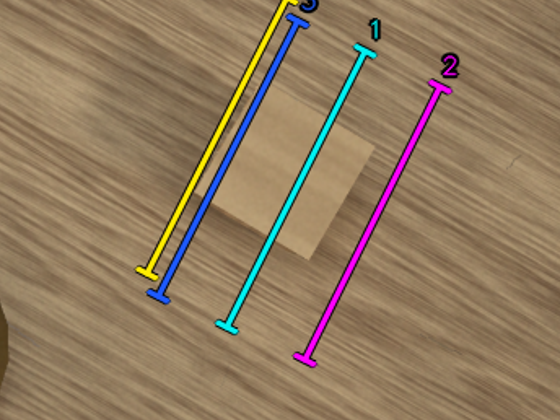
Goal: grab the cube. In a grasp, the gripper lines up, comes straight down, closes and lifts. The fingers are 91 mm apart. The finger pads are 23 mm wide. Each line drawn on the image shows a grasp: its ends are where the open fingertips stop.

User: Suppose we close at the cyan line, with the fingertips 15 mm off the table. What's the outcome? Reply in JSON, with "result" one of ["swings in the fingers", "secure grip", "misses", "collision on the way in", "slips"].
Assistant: {"result": "secure grip"}
